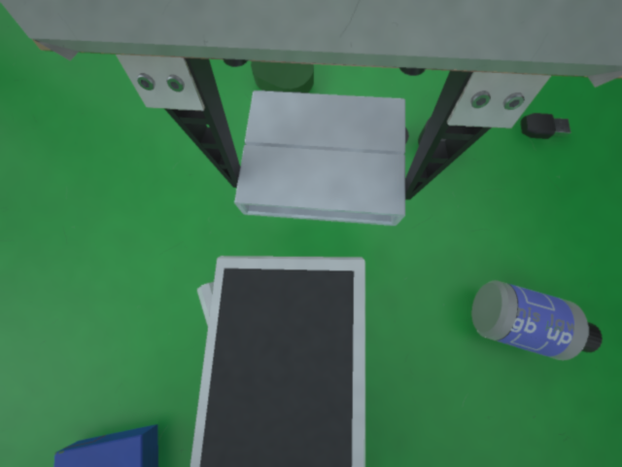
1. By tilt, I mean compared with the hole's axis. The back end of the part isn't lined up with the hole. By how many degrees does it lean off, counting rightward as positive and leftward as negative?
+2°
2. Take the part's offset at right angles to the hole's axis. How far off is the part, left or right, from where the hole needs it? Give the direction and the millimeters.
10.3 mm left
